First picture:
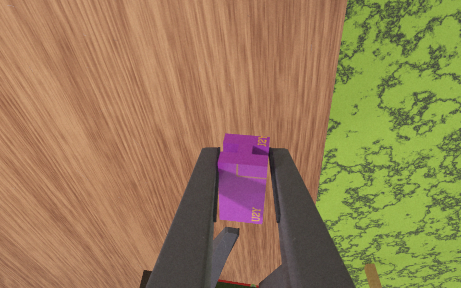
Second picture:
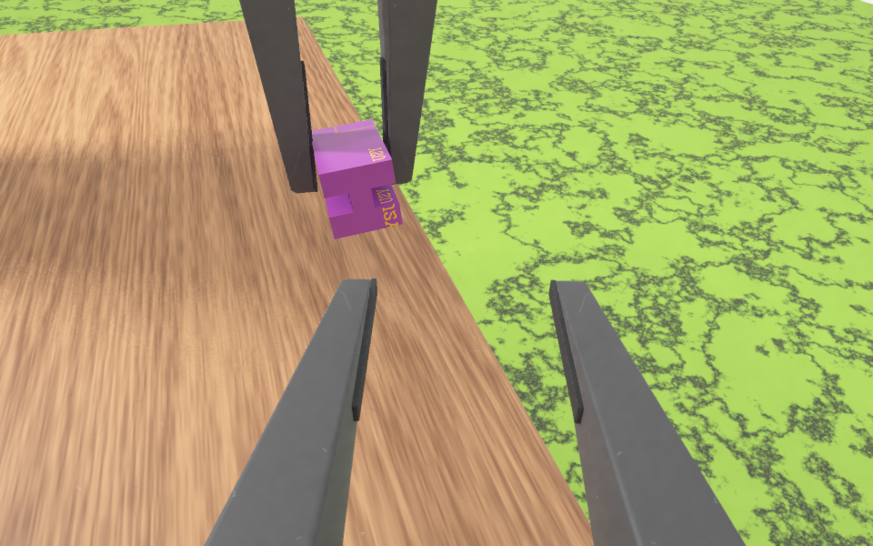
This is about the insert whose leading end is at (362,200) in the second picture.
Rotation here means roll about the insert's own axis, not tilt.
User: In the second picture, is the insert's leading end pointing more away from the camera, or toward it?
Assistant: Toward

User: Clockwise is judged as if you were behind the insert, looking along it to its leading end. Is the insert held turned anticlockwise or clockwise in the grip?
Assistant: Clockwise
